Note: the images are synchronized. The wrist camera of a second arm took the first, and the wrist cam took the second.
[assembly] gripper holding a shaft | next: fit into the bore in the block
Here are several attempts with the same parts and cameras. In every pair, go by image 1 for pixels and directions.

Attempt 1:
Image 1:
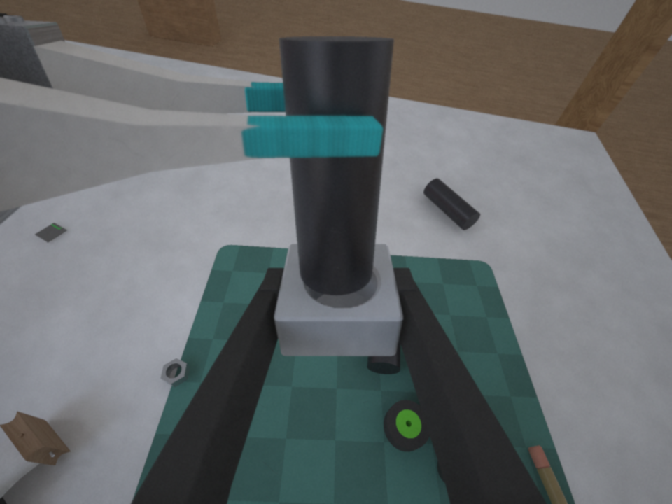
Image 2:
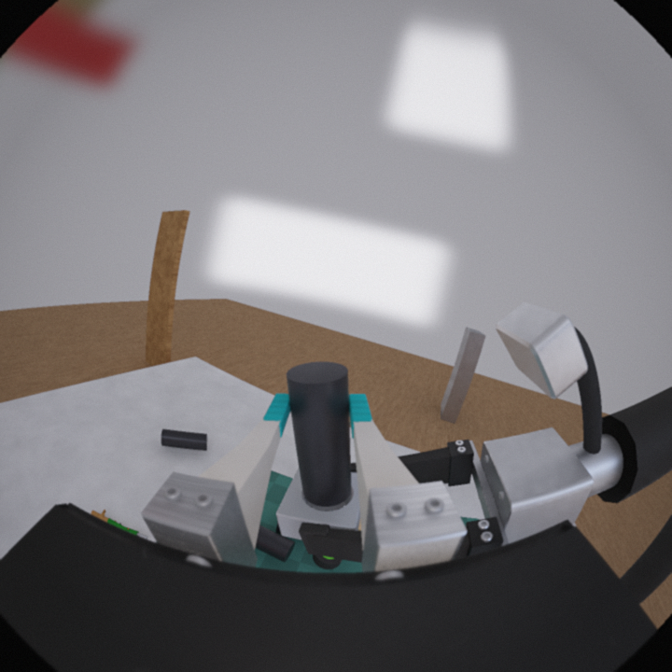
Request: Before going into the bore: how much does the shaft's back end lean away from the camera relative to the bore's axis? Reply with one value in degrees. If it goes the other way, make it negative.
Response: +2
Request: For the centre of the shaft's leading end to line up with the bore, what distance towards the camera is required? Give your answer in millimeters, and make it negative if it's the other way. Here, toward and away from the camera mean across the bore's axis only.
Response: -0.5
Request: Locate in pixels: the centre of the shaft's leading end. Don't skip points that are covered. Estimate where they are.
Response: (336, 269)

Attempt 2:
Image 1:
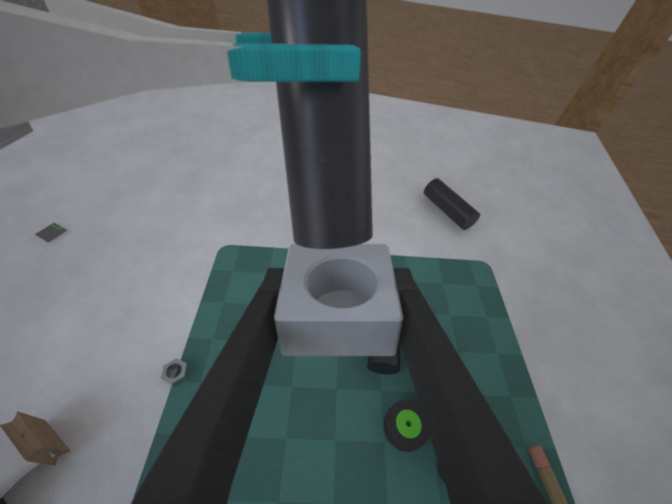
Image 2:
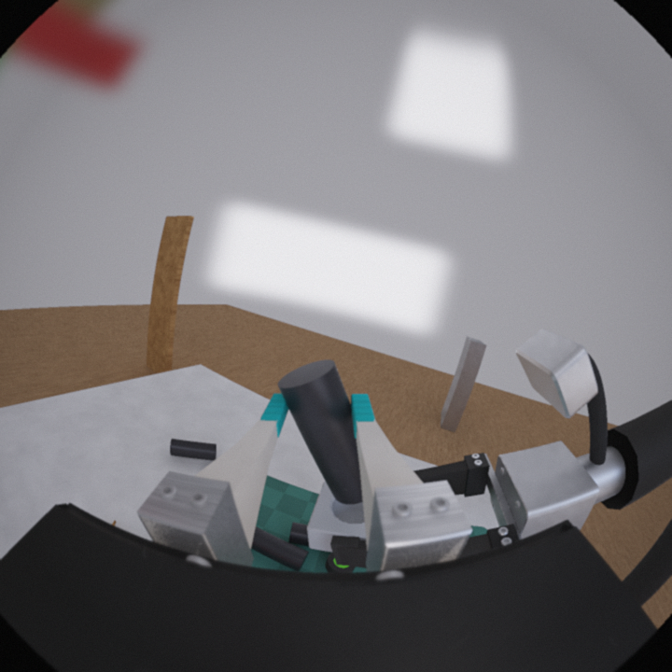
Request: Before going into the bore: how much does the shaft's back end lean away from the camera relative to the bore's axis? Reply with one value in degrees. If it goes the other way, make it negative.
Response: +19
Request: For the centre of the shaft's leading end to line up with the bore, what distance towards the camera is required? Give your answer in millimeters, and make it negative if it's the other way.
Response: -0.6
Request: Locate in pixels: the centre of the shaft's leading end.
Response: (333, 236)

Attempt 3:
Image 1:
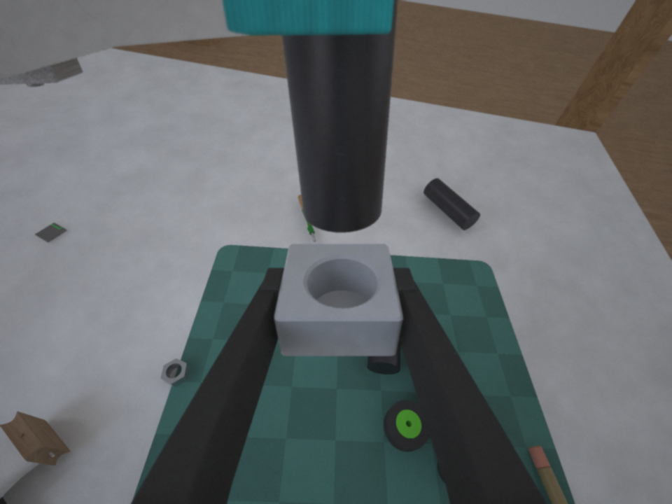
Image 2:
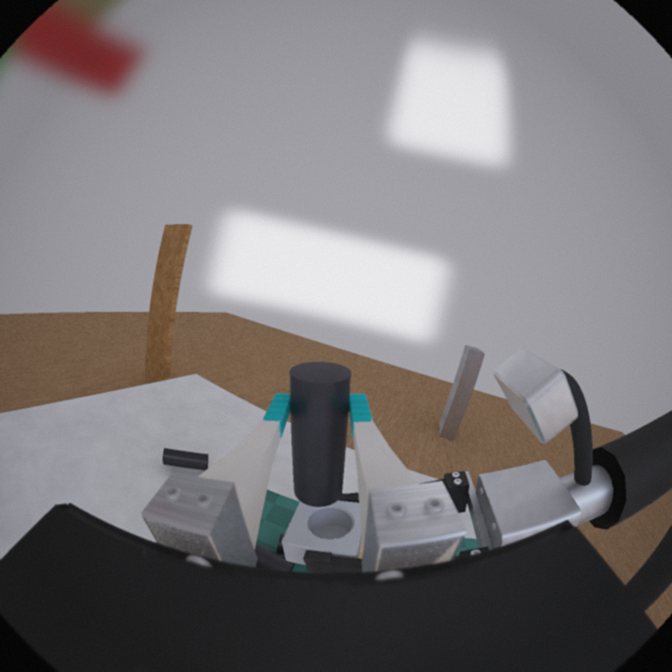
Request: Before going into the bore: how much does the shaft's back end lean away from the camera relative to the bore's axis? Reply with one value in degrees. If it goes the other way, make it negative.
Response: -3
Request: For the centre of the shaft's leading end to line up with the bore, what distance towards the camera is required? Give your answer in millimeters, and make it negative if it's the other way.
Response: +6.9
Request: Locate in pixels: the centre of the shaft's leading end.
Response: (342, 208)

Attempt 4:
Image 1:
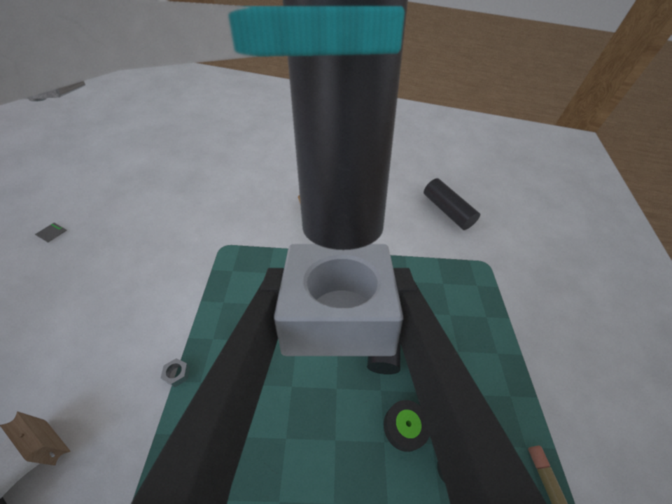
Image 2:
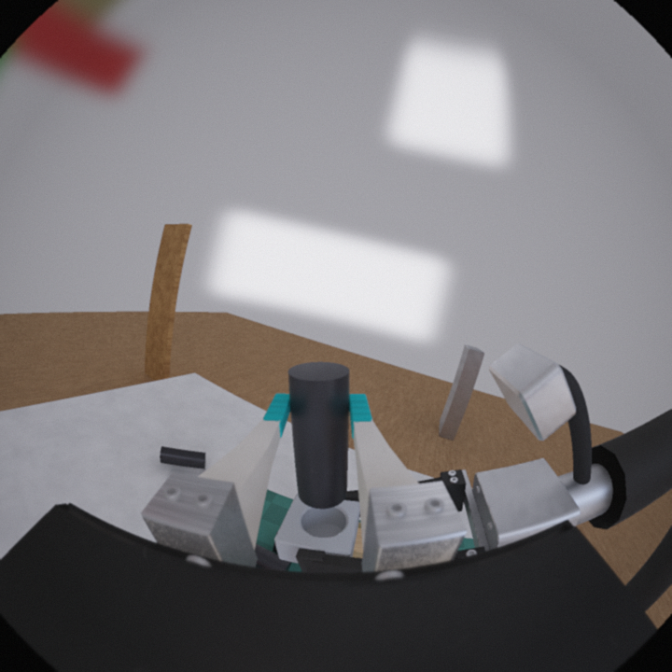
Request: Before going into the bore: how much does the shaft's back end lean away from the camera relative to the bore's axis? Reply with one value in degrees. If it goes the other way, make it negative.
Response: 0
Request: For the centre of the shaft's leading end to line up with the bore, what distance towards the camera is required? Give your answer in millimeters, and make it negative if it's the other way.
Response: 0.0
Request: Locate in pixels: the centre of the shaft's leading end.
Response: (342, 225)

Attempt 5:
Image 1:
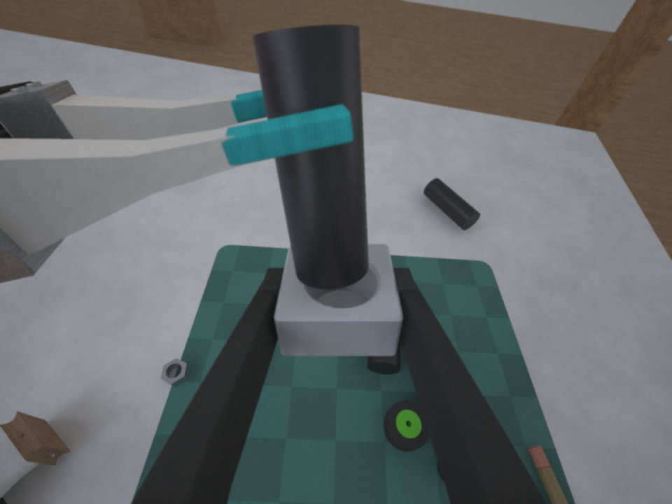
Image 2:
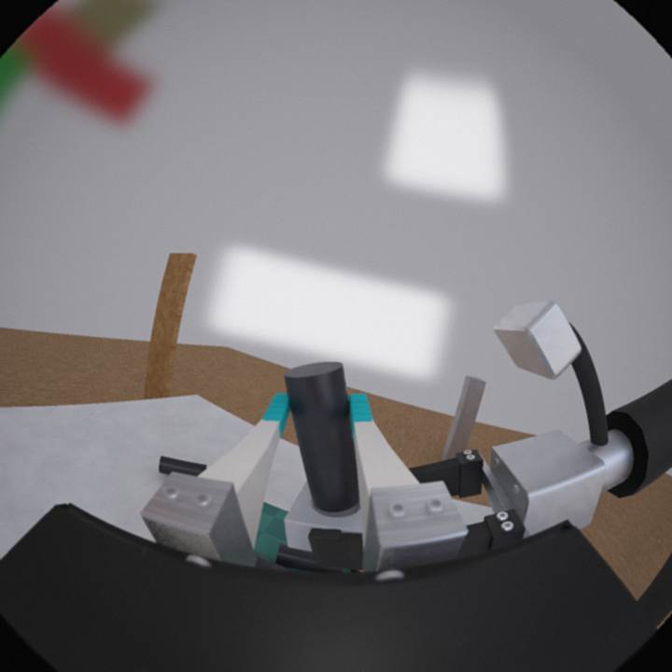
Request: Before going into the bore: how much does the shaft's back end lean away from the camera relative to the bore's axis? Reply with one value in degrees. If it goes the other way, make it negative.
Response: +8
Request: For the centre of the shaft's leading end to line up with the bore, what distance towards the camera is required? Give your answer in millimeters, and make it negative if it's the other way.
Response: -0.7
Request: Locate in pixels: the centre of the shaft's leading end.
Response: (332, 267)

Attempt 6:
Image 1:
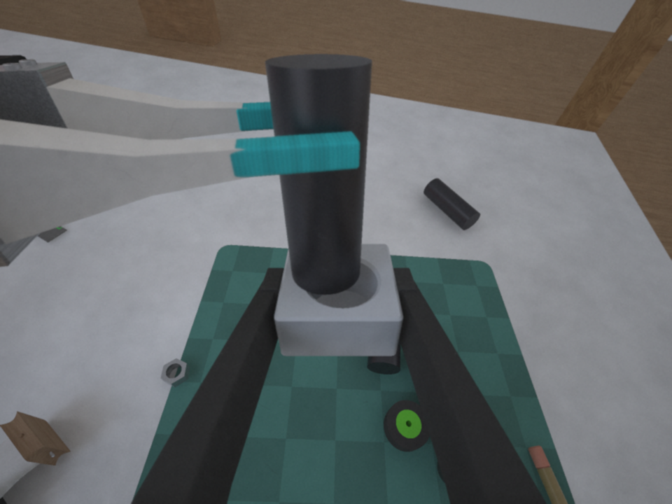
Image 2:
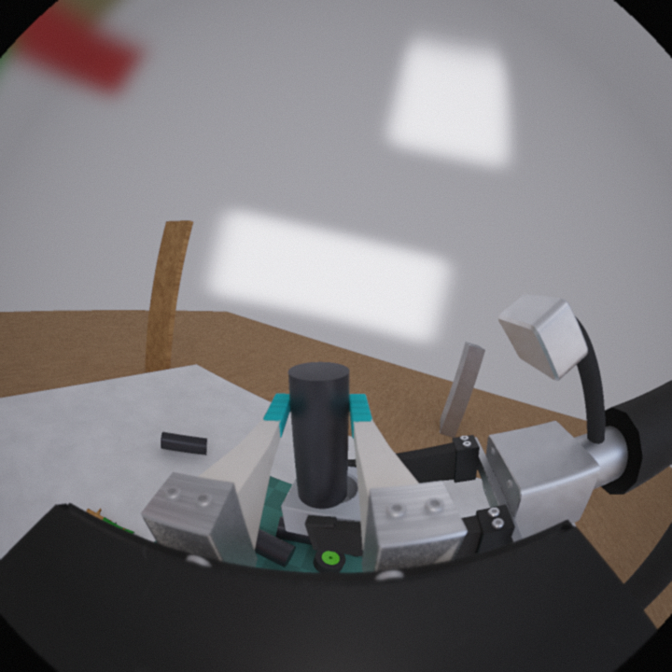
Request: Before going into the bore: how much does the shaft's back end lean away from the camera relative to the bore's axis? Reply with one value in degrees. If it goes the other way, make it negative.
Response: 0
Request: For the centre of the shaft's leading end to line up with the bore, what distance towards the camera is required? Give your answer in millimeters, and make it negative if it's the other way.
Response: +5.6
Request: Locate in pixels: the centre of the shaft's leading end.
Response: (326, 270)
